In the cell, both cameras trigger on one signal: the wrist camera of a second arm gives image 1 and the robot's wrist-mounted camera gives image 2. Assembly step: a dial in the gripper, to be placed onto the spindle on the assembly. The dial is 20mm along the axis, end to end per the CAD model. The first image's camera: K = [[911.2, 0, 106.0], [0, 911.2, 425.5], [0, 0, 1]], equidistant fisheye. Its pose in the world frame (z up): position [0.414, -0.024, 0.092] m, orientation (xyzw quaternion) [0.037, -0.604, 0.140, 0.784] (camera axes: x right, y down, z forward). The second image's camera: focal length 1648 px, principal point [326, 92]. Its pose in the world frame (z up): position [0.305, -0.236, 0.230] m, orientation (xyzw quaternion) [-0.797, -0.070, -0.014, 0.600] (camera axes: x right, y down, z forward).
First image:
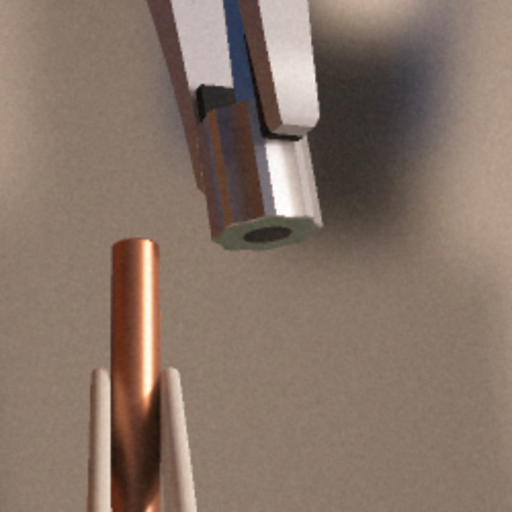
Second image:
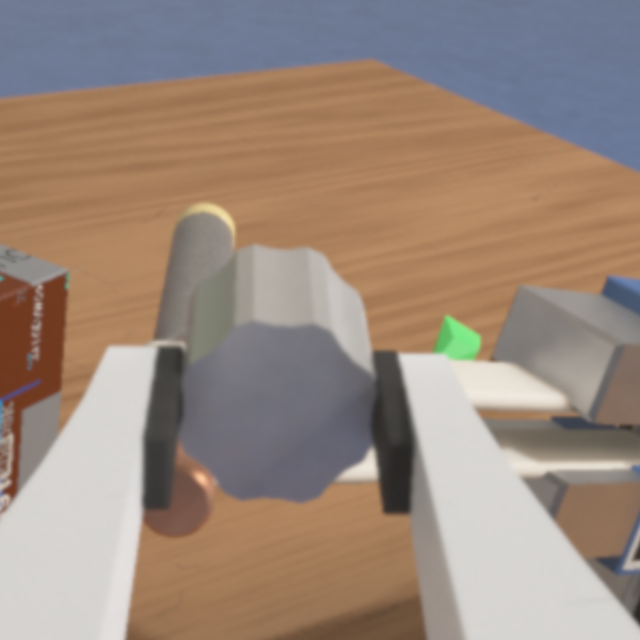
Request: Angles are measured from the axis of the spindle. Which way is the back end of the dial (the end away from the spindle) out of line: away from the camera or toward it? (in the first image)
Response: Toward it
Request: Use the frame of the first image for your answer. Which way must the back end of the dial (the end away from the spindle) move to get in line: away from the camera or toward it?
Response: Away from the camera
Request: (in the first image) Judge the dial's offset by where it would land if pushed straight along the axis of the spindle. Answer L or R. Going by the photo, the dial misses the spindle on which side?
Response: R
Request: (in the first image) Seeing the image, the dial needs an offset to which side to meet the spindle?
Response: The left
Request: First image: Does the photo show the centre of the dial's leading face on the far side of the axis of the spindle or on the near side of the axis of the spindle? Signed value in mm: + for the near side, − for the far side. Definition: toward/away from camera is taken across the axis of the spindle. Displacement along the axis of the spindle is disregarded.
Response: 1
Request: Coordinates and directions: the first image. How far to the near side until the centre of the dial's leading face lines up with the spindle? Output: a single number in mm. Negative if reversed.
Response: -1
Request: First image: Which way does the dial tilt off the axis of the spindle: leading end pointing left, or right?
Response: right
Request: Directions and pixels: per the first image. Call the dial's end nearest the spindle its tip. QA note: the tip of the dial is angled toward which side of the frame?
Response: Right
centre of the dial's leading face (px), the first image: [267, 234]
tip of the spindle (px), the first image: [135, 244]
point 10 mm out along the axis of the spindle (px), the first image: [135, 189]
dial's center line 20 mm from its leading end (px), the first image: [249, 124]
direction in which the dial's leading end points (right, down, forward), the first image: [0.10, 0.99, -0.11]
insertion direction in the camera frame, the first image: [-0.01, 0.99, -0.14]
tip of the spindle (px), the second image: [175, 503]
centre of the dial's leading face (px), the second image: [275, 326]
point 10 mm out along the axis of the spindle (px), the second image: [170, 542]
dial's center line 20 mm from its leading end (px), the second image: [277, 411]
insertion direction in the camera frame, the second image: [-0.05, -0.13, 0.99]
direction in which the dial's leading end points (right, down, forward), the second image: [-0.04, -0.25, 0.97]
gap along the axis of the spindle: 1 mm
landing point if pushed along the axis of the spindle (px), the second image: [274, 323]
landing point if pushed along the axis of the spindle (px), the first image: [267, 241]
